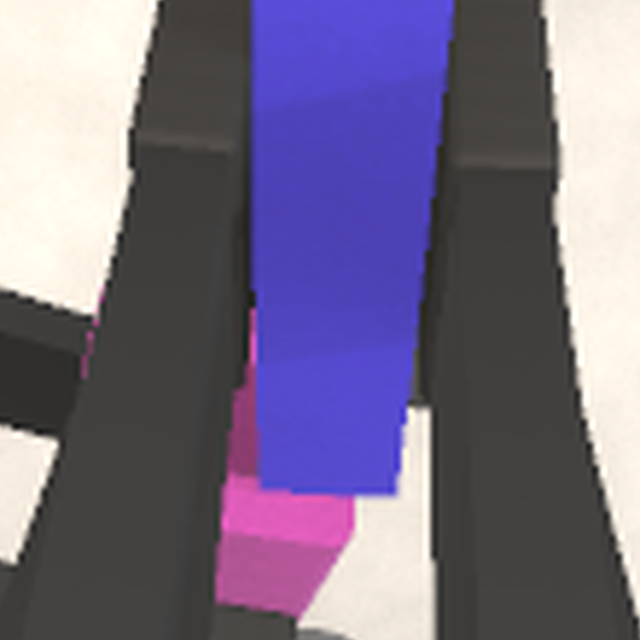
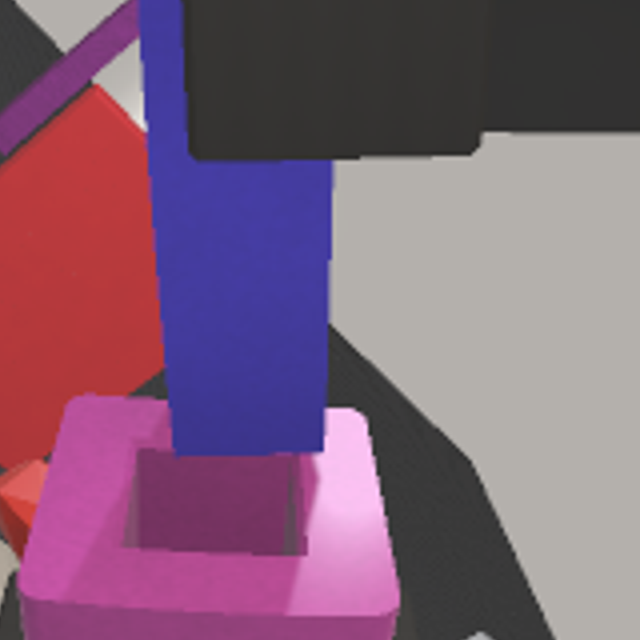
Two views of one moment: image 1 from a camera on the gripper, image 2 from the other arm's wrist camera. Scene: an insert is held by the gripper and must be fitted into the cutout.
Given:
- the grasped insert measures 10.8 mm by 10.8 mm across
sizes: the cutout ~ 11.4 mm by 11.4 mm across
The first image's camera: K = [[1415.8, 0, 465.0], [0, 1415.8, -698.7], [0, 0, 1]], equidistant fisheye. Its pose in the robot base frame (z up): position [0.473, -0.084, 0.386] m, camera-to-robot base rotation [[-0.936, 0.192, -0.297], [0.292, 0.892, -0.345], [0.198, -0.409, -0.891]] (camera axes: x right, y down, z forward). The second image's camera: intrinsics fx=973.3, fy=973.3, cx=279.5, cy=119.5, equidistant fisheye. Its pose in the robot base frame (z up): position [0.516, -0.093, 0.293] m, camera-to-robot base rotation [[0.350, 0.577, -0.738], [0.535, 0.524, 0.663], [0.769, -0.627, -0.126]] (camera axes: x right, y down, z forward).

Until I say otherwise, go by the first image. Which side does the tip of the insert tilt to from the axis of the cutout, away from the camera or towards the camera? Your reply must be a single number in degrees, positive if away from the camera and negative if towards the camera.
-2
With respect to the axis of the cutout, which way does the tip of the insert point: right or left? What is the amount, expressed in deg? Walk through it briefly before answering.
Tip at [330, 444]
50 mm back along its center line: [351, 32]
If it were straight, that would be at [490, 93]
The difference has a component of 152.0 px left
At about 17.03 px/mm, that's 152.0 / 17.03 = 8.9 mm
Its tail end leans asin(8.9 / 50) = 10° that way, so its tip points right
So: 10° right
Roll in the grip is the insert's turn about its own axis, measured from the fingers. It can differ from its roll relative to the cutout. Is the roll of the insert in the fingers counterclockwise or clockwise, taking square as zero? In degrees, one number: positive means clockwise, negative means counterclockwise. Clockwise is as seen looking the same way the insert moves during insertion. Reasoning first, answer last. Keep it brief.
Across its tip, its midline runs from [263, 439] to [397, 447]
Square in the fingers, that would run from [263, 439] to [397, 447]
So it's rolled about 0°
So: 0
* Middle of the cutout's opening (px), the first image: [220, 409]
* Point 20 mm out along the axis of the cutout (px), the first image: [256, 298]
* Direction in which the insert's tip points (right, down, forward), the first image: [-0.08, 0.97, 0.23]
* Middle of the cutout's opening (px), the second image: [212, 493]
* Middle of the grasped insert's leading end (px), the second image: [247, 407]
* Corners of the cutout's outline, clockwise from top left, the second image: [137, 441], [292, 449], [299, 550], [121, 541]
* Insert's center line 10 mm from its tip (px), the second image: [244, 302]
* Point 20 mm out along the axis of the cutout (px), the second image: [225, 227]
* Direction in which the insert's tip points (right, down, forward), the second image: [0.00, 0.90, 0.44]
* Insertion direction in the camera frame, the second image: [-0.07, 0.96, 0.28]
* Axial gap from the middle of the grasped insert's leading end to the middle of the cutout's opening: 1.4 mm
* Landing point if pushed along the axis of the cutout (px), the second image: [246, 422]
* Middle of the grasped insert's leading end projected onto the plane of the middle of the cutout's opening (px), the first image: [327, 450]
